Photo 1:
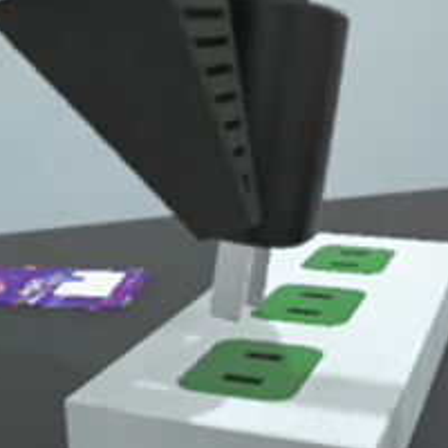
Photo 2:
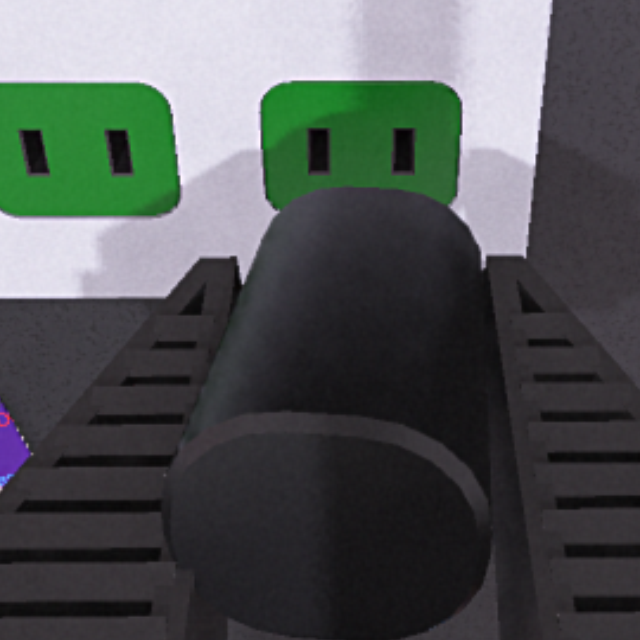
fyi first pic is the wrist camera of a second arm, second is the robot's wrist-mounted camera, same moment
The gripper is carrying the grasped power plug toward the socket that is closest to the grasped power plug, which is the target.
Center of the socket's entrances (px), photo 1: [253, 367]
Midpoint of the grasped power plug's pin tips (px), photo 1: [236, 311]
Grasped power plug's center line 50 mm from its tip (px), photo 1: [275, 54]
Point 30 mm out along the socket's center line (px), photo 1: [252, 222]
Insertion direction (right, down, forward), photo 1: [0.04, 0.97, 0.25]
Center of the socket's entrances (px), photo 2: [361, 152]
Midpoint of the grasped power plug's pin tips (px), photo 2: [381, 213]
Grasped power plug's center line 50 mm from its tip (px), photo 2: [337, 460]
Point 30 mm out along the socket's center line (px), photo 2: [361, 278]
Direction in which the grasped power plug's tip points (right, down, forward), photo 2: [0.09, -0.37, 0.92]
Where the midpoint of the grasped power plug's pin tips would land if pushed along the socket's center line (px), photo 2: [379, 166]
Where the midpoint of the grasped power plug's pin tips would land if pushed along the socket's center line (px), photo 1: [236, 370]
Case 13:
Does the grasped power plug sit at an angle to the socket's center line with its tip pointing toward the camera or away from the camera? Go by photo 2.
Away
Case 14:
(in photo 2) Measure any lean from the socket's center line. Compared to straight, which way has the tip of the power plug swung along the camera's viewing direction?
Away from the camera
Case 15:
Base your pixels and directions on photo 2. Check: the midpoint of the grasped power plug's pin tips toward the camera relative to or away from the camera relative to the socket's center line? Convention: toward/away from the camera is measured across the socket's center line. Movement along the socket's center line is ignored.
Away
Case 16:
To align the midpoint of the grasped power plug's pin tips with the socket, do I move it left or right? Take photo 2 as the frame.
Left
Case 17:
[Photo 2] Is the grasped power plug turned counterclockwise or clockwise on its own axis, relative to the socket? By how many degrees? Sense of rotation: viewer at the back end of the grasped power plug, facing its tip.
0 deg
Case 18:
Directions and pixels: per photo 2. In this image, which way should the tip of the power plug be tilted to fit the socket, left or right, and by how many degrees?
Left, 6 degrees
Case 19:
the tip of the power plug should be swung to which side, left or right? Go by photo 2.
left
